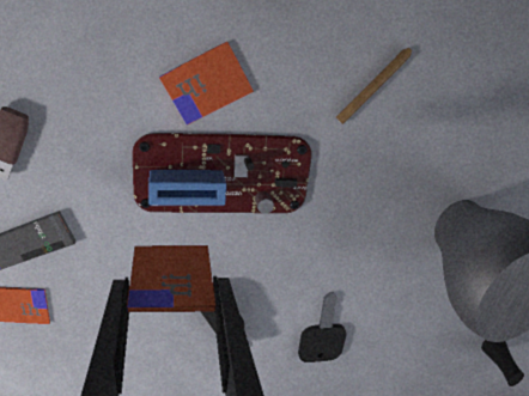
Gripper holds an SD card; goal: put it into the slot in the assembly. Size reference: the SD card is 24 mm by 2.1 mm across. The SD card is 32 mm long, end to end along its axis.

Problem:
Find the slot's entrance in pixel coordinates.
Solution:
[187, 194]

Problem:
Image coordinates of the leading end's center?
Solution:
[171, 247]

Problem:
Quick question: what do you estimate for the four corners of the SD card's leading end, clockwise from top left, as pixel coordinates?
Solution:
[134, 245], [208, 244], [207, 250], [134, 250]

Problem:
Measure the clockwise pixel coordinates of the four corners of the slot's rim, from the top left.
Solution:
[157, 190], [217, 190], [217, 198], [157, 197]

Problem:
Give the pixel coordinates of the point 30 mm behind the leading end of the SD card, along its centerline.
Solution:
[171, 305]

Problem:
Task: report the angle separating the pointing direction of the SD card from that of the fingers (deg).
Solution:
1°

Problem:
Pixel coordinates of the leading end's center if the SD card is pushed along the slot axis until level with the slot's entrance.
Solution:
[170, 184]

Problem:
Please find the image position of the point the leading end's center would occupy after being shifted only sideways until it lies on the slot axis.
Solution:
[193, 259]

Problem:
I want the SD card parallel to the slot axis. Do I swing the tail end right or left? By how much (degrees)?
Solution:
0°

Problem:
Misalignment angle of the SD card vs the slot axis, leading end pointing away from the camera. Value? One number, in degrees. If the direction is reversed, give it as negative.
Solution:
+1

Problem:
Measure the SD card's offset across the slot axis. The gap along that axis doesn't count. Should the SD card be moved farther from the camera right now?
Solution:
Yes

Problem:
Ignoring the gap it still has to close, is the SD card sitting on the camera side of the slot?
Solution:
Yes
